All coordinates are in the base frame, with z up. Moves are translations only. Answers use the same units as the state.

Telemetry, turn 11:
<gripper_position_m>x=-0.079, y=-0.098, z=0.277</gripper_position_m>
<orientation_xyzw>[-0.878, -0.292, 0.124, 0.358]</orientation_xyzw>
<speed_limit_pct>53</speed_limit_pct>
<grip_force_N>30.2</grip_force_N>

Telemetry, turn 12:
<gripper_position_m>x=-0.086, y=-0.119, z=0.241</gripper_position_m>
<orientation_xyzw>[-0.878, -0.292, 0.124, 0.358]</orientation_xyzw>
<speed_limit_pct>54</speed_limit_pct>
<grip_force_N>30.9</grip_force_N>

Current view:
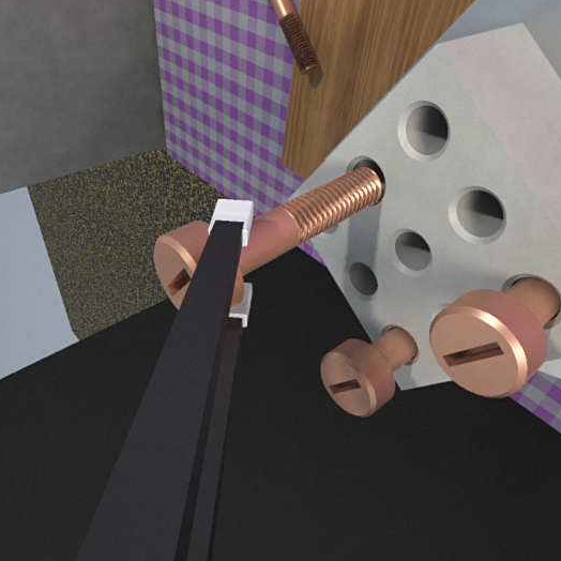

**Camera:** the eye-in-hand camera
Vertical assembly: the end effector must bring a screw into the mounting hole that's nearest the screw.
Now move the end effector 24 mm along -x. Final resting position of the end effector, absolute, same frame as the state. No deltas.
x=-0.110, y=-0.119, z=0.241
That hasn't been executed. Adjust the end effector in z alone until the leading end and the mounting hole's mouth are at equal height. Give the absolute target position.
x=-0.086, y=-0.119, z=0.241
